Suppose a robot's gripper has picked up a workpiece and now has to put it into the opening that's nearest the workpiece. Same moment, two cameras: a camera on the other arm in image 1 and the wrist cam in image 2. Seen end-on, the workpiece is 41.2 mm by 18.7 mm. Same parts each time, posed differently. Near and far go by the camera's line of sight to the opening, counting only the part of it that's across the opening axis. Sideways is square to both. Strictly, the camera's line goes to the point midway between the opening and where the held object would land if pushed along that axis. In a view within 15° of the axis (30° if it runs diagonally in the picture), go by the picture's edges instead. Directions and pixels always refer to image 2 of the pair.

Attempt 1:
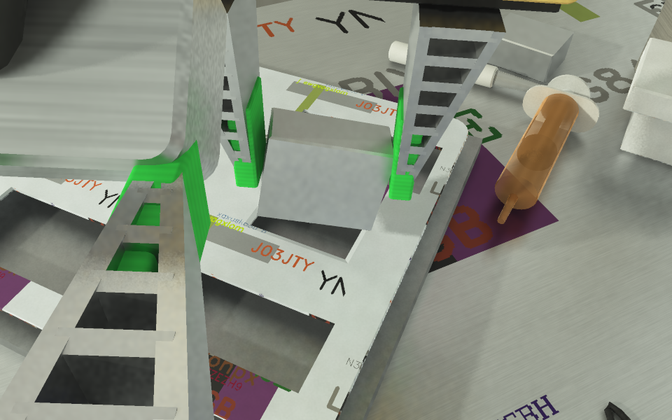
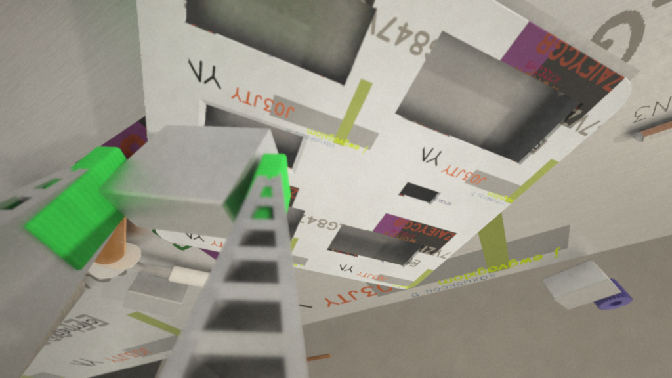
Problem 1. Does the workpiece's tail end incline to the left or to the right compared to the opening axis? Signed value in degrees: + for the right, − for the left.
-5.8
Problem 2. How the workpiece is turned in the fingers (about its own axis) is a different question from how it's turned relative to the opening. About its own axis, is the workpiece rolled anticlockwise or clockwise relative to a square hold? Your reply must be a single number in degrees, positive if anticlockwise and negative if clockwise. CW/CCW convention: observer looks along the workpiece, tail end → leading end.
+7.5
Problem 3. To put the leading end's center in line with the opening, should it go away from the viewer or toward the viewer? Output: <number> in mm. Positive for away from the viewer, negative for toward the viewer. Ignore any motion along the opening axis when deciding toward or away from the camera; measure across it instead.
+4

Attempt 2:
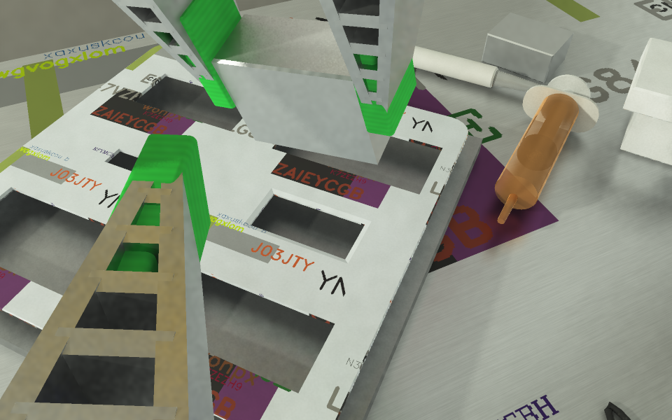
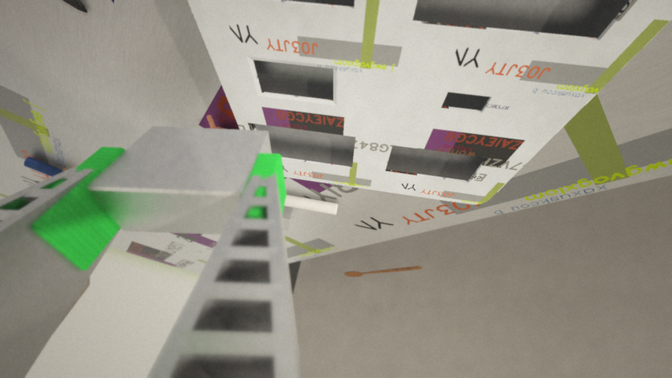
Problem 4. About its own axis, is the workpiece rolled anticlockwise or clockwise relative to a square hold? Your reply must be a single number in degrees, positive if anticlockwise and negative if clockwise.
0.0
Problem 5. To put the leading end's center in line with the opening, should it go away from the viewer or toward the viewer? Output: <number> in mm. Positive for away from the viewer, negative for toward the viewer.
+1

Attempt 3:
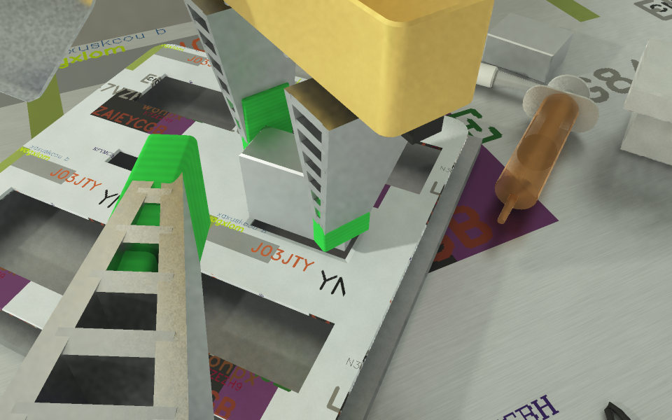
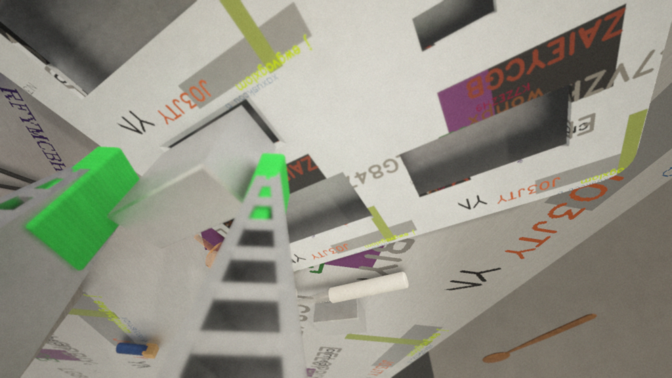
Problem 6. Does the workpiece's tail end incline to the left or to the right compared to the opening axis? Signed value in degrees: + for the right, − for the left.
-0.1
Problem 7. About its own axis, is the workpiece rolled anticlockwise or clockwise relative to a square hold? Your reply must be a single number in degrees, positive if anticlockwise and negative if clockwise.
+31.2
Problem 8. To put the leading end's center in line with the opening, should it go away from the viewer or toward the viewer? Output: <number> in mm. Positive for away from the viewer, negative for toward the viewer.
0

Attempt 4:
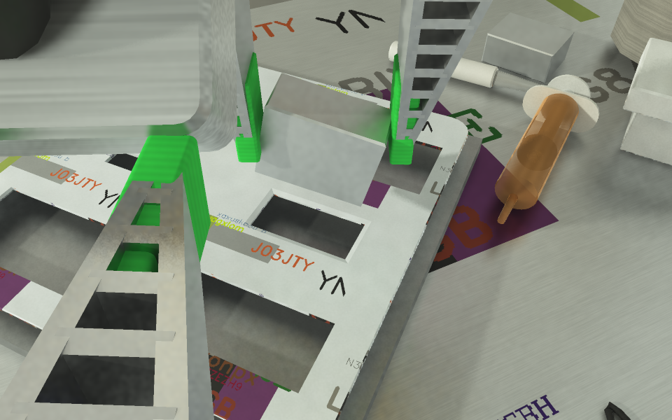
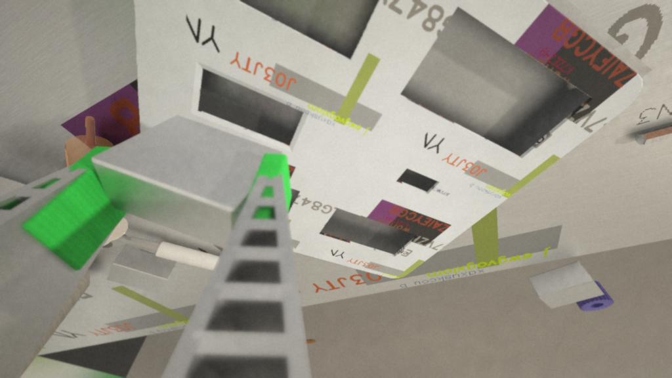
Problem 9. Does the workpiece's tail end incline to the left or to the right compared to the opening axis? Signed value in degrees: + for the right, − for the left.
-13.5
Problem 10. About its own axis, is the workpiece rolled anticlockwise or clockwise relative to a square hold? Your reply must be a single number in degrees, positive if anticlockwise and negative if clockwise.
-12.2
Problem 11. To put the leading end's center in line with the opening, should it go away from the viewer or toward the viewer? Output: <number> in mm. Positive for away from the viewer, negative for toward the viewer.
-7

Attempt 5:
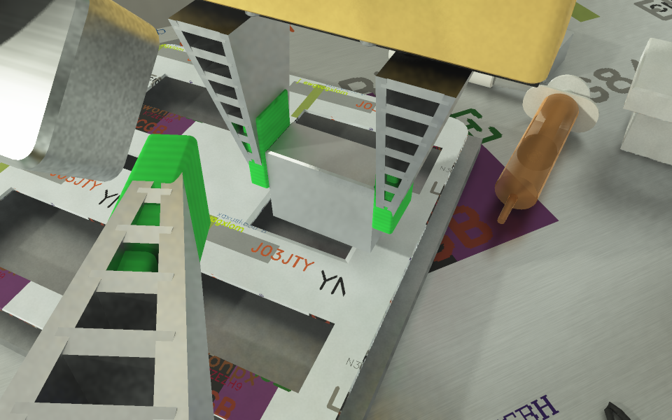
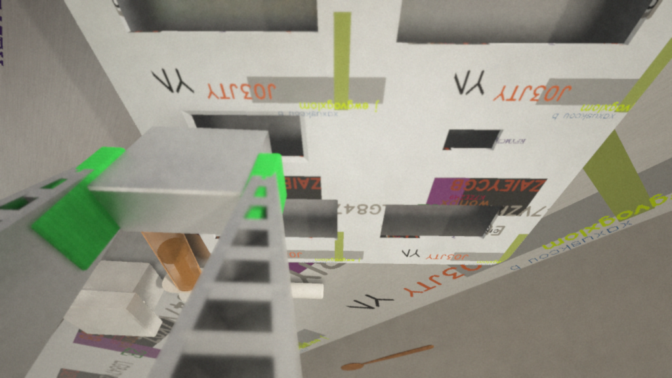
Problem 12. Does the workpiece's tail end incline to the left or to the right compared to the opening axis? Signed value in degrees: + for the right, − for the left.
0.0
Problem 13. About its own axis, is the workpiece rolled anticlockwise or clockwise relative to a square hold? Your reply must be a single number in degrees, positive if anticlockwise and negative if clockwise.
0.0
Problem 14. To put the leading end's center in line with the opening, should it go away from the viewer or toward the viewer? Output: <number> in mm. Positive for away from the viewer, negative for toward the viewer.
-7
